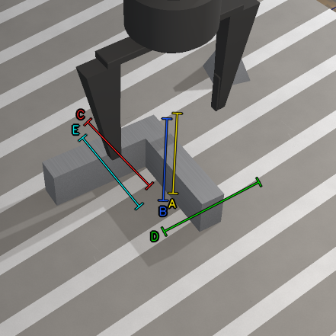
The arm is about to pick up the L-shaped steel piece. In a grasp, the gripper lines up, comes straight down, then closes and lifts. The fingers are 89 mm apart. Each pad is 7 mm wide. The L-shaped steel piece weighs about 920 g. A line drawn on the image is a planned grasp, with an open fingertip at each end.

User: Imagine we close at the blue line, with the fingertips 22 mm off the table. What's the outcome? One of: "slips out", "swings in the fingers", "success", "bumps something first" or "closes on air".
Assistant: swings in the fingers
